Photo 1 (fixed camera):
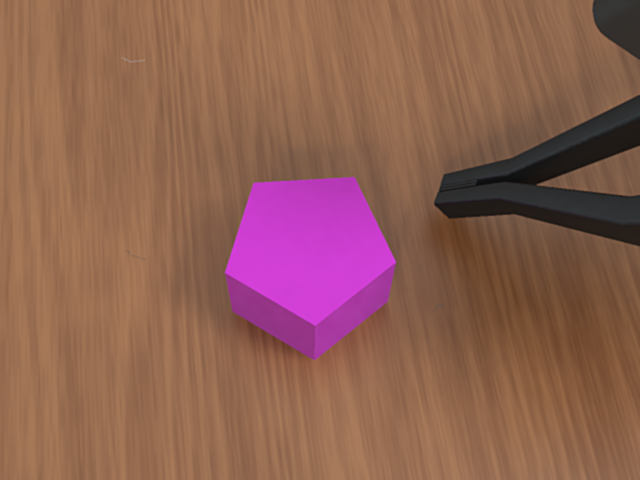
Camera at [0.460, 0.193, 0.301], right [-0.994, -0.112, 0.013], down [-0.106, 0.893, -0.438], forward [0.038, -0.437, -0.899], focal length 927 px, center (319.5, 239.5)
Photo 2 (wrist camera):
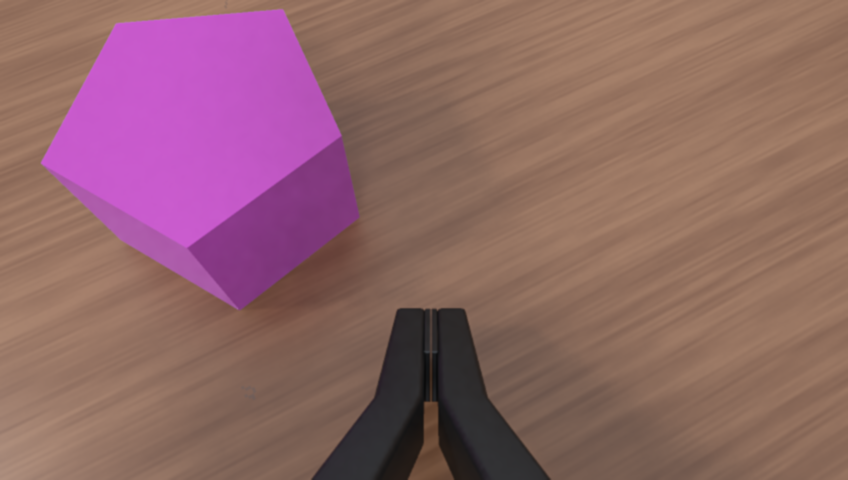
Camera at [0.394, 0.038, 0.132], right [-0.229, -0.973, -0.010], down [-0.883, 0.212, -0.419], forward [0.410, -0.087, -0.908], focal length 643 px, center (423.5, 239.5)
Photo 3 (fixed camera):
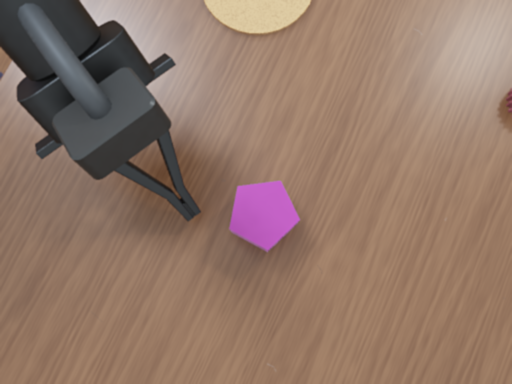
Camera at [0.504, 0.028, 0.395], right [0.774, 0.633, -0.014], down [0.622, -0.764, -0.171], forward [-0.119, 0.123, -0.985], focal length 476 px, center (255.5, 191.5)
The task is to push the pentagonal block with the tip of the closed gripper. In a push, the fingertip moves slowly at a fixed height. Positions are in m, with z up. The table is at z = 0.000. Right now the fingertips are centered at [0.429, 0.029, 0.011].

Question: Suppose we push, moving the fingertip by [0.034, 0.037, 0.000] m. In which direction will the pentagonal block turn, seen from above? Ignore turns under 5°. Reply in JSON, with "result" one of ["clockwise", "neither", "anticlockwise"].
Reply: {"result": "clockwise"}
